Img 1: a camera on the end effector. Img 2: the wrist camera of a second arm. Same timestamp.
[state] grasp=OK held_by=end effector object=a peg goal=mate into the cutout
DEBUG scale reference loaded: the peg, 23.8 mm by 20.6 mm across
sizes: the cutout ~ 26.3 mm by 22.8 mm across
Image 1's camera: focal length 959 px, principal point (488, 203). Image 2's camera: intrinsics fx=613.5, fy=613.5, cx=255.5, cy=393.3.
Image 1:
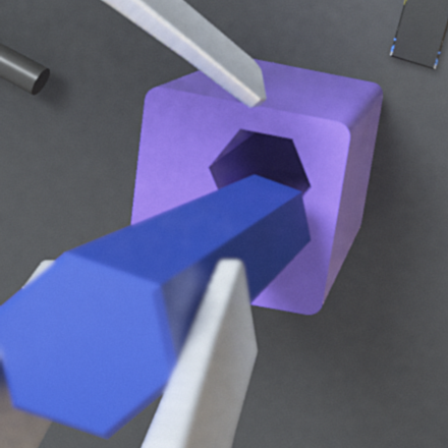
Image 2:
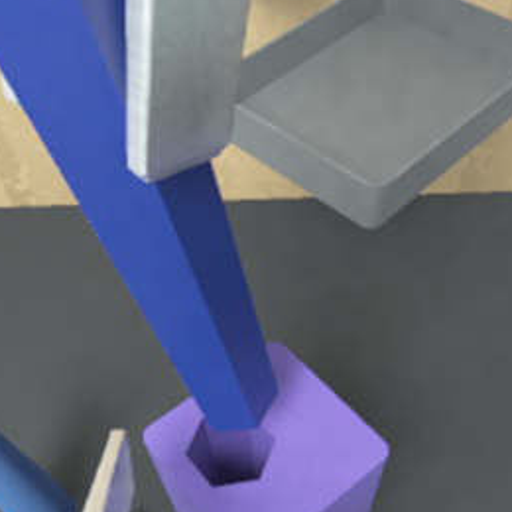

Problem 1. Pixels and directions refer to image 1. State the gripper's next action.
Tilt the peg's rear end 2° to the left and 8° toward the bottom of the picture, pivoting on its tip. Twist it 9° anticlockwise, as seen from its rear end. Move the peg 3.7 mm to the left and 8.3 mm toward the top of the picture. Then slide it straight in.
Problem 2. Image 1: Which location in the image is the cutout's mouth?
(260, 177)
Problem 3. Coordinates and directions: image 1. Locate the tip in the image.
(264, 222)
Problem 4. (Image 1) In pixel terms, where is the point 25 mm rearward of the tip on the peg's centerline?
(242, 238)
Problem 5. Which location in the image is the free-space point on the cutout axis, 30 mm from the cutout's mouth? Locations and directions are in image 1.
(228, 207)
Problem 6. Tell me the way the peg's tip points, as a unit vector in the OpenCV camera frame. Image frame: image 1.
[-0.04, -0.11, 0.99]
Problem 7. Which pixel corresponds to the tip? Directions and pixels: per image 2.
(236, 396)
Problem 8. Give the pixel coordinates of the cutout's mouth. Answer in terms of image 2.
(230, 446)
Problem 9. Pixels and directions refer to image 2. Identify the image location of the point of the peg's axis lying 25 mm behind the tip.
(216, 351)
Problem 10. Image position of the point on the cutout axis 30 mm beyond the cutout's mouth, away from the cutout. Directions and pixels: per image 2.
(220, 392)
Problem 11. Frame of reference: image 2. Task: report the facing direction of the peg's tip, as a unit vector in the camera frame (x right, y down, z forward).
[0.16, 0.44, 0.88]
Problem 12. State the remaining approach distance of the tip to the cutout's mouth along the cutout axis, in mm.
13.1 mm
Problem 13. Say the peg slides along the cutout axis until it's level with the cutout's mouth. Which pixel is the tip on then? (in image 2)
(239, 419)
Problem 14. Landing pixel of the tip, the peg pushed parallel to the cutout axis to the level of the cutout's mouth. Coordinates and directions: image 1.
(276, 209)
